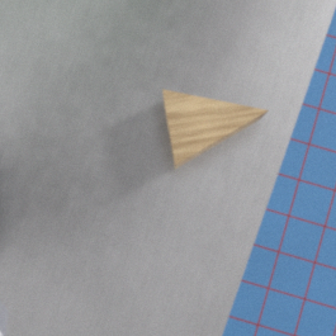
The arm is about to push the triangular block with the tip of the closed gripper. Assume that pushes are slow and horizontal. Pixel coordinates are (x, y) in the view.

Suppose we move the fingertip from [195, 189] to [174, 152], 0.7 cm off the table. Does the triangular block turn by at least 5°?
Yes

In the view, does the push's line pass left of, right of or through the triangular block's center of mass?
Left of it

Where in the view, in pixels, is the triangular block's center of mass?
[200, 125]

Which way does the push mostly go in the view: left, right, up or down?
up
